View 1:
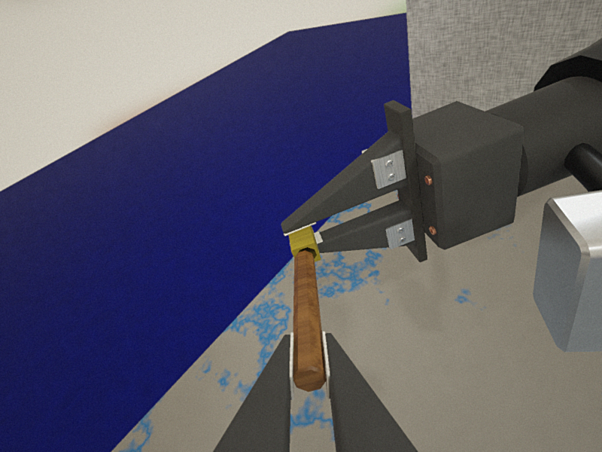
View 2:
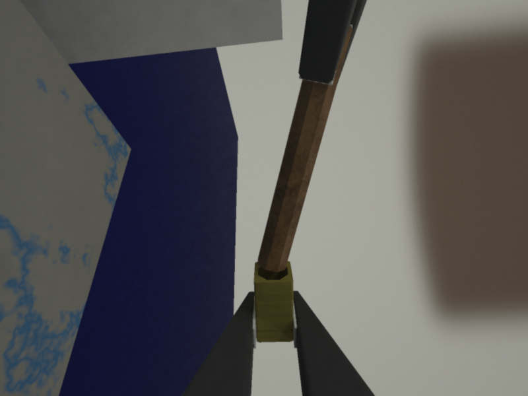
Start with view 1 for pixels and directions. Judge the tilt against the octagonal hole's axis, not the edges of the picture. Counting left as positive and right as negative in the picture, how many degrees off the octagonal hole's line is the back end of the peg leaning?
4°
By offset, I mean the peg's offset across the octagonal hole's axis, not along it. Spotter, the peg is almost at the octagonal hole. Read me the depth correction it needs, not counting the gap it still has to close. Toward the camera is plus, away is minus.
+0.9 mm
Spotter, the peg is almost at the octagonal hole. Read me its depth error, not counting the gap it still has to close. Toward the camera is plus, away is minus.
-0.9 mm
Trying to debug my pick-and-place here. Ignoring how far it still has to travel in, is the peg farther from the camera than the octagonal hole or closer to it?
Farther
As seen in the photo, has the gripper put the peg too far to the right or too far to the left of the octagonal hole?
It has put it too far to the left.
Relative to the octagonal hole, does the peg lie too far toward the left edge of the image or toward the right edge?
It lies too far toward the left edge.
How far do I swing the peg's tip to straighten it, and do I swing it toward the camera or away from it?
14°, toward the camera
